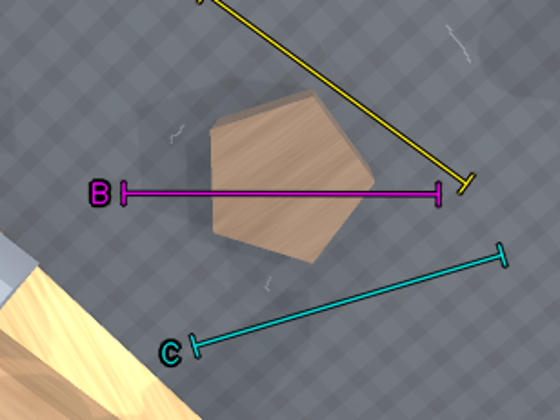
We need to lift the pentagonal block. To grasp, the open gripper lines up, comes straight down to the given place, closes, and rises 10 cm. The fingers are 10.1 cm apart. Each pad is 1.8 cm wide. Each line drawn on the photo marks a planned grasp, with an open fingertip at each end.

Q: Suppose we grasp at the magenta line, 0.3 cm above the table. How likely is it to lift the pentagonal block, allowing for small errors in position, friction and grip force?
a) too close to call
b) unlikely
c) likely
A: c
